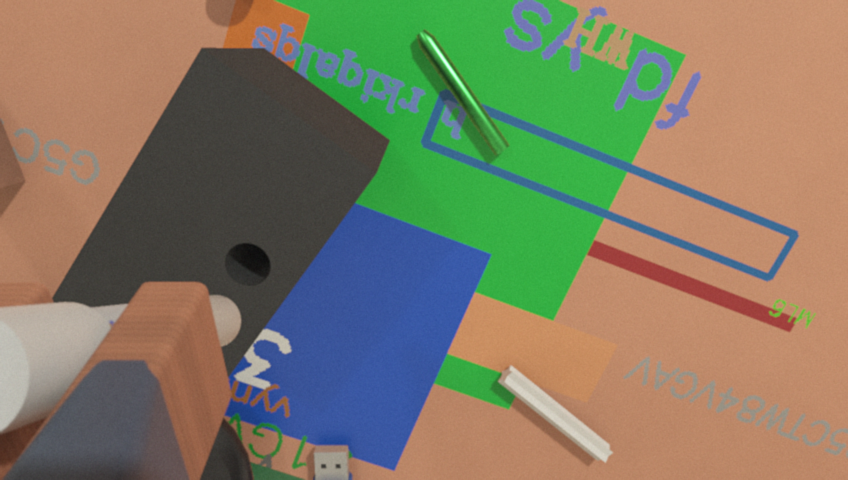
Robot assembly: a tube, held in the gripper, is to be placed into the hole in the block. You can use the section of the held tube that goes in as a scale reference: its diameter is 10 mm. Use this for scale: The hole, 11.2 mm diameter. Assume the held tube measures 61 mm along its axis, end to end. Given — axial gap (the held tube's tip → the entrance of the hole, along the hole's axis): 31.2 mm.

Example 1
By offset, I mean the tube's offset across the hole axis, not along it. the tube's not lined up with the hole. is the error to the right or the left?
to the right
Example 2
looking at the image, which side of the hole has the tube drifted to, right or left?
right
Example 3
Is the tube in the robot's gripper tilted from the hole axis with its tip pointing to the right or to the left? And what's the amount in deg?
1° right
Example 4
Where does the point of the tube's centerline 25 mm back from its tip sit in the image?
(155, 334)
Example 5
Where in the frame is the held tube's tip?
(217, 320)
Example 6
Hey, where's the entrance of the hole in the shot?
(247, 264)
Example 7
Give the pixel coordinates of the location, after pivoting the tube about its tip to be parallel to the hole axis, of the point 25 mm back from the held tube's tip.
(162, 391)
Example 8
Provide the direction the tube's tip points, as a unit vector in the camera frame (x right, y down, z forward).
[0.02, 0.06, 1.00]
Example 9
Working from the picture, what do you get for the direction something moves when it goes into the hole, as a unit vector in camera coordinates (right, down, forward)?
[0.00, -0.30, 0.95]
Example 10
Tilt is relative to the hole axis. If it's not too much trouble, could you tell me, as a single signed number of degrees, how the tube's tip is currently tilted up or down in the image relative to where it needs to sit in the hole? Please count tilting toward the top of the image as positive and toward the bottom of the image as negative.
-21°
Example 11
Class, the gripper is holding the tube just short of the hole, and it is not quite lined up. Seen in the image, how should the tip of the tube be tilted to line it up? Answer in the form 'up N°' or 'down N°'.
up 21°
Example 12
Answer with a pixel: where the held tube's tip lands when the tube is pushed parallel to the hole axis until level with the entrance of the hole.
(260, 265)
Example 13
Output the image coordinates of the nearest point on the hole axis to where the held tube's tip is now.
(201, 320)
